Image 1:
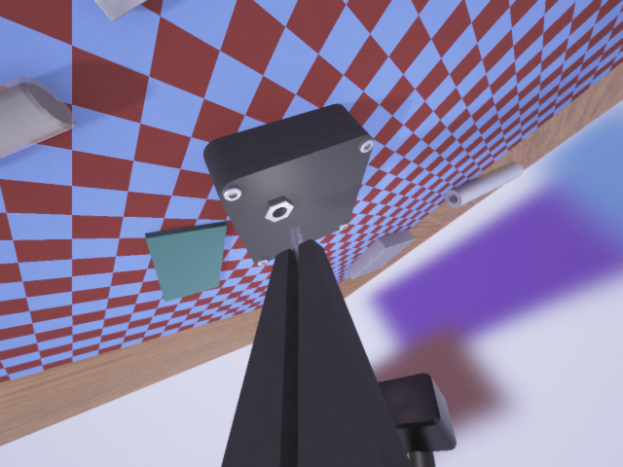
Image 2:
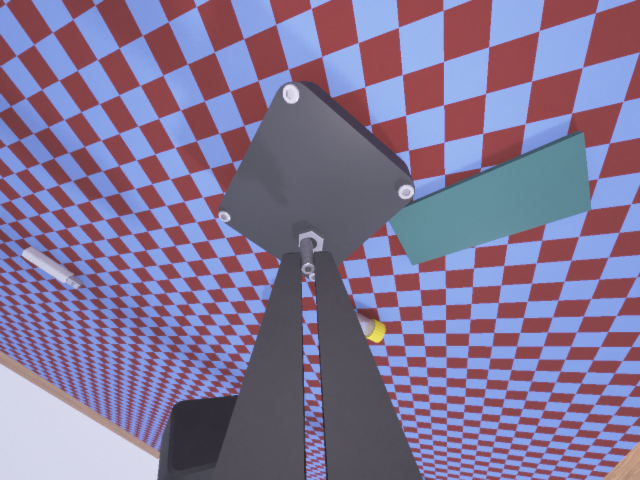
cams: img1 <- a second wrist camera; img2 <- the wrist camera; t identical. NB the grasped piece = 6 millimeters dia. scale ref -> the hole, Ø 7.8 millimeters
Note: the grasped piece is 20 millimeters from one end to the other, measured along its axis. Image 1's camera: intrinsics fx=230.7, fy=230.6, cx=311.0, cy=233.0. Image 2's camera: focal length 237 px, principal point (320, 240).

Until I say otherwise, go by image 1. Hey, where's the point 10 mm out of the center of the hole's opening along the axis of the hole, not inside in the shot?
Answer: (288, 228)
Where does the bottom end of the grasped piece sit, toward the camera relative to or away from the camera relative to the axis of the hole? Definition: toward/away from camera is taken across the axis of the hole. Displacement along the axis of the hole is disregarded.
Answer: Away
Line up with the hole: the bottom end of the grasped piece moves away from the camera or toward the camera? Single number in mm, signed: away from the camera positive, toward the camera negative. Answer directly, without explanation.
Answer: -5.5
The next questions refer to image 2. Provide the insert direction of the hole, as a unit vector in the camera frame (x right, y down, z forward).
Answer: [0.18, -0.55, 0.82]
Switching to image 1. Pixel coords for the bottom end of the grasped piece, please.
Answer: (294, 228)
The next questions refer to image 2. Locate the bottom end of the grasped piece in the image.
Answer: (306, 243)
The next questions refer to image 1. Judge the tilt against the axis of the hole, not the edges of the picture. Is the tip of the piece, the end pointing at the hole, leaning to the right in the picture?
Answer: Yes
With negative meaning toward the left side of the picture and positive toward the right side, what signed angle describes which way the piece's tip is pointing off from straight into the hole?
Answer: +14°
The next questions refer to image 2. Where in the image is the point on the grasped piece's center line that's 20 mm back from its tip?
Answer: (308, 268)
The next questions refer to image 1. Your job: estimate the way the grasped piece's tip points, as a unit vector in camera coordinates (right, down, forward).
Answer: [-0.23, -0.92, 0.31]
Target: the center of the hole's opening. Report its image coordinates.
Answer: (279, 212)
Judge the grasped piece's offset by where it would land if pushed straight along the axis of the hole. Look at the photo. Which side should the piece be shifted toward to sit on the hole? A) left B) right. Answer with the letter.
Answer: A
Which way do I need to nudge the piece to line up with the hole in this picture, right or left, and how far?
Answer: Left, 2.7 mm
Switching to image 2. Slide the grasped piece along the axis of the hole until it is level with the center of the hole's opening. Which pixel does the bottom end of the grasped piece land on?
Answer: (309, 233)
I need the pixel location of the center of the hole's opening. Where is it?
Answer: (310, 243)
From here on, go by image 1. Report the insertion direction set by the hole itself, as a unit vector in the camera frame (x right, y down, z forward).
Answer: [-0.45, -0.79, 0.42]
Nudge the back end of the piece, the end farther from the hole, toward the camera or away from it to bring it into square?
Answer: Toward the camera
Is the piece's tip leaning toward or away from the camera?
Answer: It's leaning toward the camera.
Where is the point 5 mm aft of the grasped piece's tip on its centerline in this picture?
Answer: (296, 238)
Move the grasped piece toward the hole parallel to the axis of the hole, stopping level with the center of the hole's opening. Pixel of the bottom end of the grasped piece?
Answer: (287, 215)
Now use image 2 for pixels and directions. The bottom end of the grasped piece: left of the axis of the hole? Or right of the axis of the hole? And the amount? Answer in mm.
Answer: Left, 2.1 mm
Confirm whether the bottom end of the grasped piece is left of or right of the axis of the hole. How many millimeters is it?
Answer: Left, 2.1 mm
